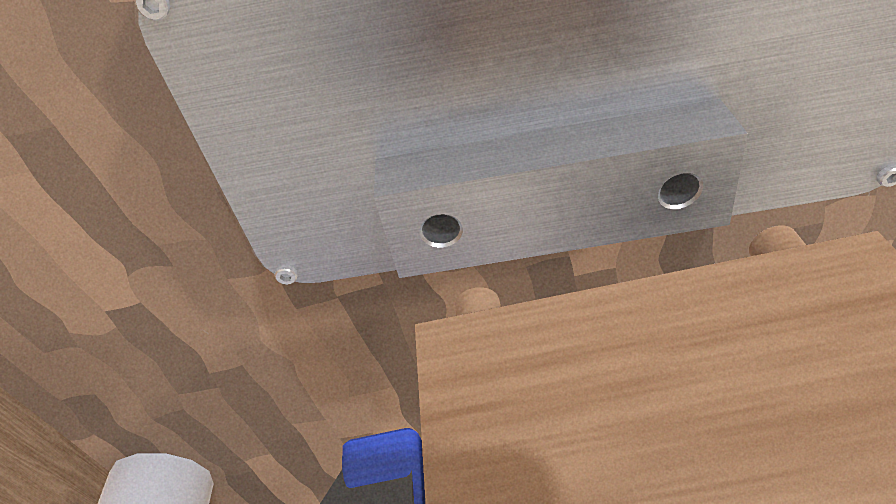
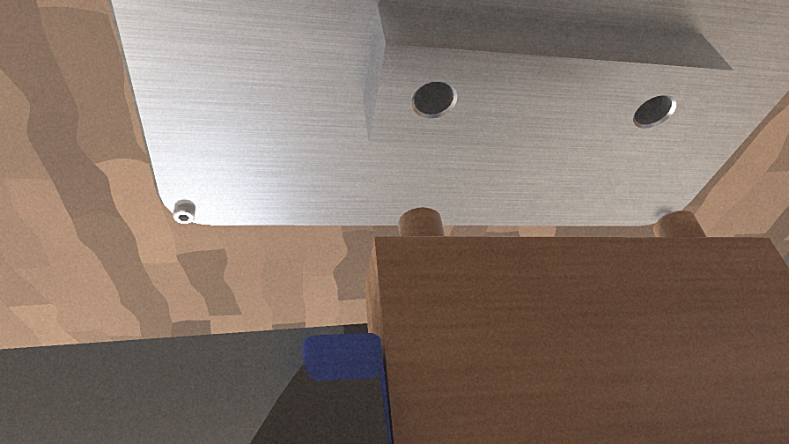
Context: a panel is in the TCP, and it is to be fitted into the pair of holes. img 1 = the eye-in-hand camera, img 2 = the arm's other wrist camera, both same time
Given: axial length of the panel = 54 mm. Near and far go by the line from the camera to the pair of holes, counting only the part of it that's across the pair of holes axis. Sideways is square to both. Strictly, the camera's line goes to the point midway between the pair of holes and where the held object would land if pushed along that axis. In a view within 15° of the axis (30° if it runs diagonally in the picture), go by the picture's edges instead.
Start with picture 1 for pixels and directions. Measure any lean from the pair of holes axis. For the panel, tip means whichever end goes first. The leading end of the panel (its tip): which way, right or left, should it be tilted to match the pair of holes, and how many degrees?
Right, 2.0°

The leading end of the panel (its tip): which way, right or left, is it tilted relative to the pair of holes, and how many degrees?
Left, 2.0°

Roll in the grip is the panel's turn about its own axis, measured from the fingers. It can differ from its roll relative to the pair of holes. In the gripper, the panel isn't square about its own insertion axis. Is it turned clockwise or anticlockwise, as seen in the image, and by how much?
clockwise, 1.8°

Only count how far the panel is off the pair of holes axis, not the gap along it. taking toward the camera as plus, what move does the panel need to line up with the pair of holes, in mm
-4.4 mm

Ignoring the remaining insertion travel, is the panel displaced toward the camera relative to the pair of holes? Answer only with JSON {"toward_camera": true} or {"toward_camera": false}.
{"toward_camera": true}

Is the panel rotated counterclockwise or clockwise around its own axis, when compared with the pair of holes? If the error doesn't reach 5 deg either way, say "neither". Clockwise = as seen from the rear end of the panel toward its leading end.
neither

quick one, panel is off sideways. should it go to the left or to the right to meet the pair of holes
to the left
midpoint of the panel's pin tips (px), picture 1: [621, 271]
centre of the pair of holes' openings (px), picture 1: [559, 211]
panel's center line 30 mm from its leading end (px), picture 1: [696, 440]
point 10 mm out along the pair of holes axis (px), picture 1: [570, 246]
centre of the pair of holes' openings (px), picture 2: [549, 106]
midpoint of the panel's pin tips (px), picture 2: [551, 219]
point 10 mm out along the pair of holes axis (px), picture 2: [567, 141]
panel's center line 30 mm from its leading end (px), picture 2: [612, 390]
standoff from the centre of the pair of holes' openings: 23.6 mm
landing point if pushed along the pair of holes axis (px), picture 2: [513, 128]
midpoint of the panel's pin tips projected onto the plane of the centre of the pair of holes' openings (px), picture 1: [586, 182]

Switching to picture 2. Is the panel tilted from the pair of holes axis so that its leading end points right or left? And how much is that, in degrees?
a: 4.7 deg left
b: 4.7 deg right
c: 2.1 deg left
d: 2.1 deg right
d

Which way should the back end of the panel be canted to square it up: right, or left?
It should be canted right.
